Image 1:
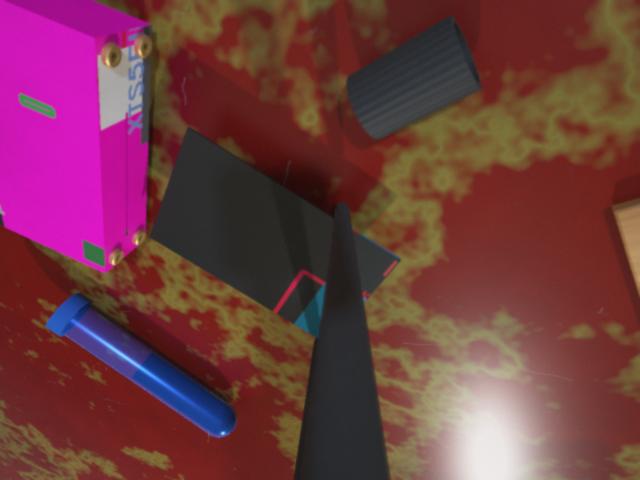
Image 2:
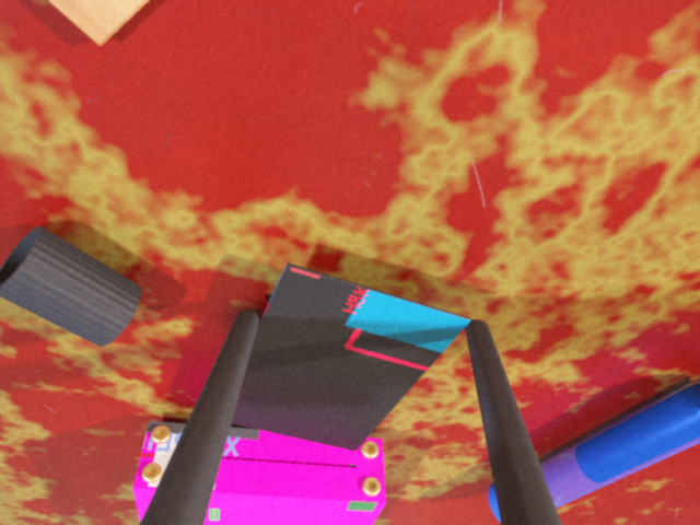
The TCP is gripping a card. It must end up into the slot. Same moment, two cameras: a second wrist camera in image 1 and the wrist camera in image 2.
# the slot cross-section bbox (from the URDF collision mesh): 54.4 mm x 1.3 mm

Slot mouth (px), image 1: (127,180)
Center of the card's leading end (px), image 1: (167,187)
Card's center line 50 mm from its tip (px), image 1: (281,256)
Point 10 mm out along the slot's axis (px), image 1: (150,190)
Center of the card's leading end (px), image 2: (286,435)
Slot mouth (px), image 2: (286,461)
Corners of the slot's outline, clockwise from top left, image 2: (216,455), (353,464), (353,467), (216,458)
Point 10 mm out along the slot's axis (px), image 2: (289,450)
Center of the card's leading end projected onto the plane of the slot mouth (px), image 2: (283,451)
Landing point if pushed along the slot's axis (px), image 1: (133,172)
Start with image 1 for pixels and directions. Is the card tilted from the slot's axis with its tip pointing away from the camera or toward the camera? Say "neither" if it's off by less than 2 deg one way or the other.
Toward
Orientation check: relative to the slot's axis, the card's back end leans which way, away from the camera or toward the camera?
Away
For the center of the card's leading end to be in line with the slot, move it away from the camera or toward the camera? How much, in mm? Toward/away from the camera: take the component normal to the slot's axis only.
Toward, 1.9 mm
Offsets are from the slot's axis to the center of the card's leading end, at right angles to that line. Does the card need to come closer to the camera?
Yes.
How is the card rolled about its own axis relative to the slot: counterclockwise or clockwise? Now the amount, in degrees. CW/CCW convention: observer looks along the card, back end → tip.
Clockwise, 3 deg
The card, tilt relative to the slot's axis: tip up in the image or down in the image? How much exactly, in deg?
Up, 8 deg
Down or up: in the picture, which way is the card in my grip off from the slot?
up
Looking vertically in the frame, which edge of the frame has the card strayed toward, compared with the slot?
The top edge
